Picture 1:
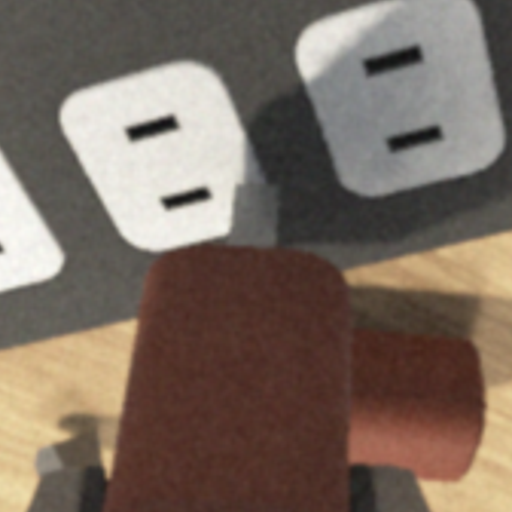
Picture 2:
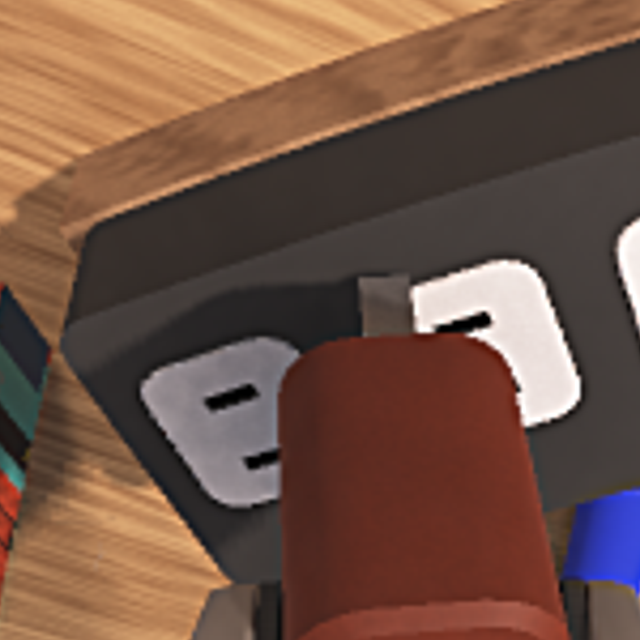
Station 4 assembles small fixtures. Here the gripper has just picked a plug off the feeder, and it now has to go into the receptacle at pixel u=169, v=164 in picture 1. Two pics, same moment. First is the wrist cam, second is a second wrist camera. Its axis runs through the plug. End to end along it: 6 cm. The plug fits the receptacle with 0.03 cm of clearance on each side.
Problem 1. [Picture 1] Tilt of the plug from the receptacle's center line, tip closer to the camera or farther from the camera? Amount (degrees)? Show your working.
Tip at [256, 220]
30 mm back along its center line: [241, 378]
If it were straight, that would be at [252, 376]
The difference has a component of 3.3 px farther from the camera
At about 5.21 px/mm, that's 3.3 / 5.21 = 0.6 mm
Its tail end leans asin(0.6 / 30) = 1° that way, so its tip points closer to the camera
Answer: 1° closer

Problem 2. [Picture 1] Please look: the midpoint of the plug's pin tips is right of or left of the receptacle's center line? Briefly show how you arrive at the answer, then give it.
Tip at [256, 220], receptacle at [169, 164]
Gap along the axis ≈ 1.3 mm
Pushed straight in, it lands at [256, 215]
Its miss has a component of 90.0 px right
Scale that way ≈ 7.01 px/mm
Offset = 90.0 / 7.01 = 12.8 mm
Answer: right

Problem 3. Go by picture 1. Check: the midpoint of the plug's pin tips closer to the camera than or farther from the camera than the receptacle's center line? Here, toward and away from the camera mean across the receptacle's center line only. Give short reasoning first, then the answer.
Picture 1: tip at [256, 220], receptacle at [169, 164]
Picture 2: tip at [384, 319], receptacle at [478, 360]
Let g be the gap along the axis, d the offset away from picture 1's camera, and s the offset to the right in picture 1
s ≈ 12.8 mm
In picture 1 it looks 6.4 mm out along the axis: 0.62 g + 0.78 d - 0.05 s = 6.4
In picture 2 it looks -6.7 mm out along the axis: 0.67 g - 0.73 d - 0.13 s = -6.7
Solving: g = 1.2 mm, d = 8.0 mm
Answer: farther

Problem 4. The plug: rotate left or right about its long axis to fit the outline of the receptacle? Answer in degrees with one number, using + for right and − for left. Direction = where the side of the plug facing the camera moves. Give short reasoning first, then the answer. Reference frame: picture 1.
Across its tip, its midline runs from [234, 219] to [278, 222]
Matched to the receptacle, that would run from [236, 225] to [277, 216]
So it's rolled about 19° right
Answer: -19
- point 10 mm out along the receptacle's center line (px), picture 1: [164, 211]
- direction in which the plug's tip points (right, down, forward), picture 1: [0.07, -0.77, 0.63]
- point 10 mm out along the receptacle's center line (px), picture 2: [484, 411]
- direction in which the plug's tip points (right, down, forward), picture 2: [-0.11, -0.73, 0.68]
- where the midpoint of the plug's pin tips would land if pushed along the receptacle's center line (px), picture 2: [384, 312]

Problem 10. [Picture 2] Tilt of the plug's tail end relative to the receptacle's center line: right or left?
right
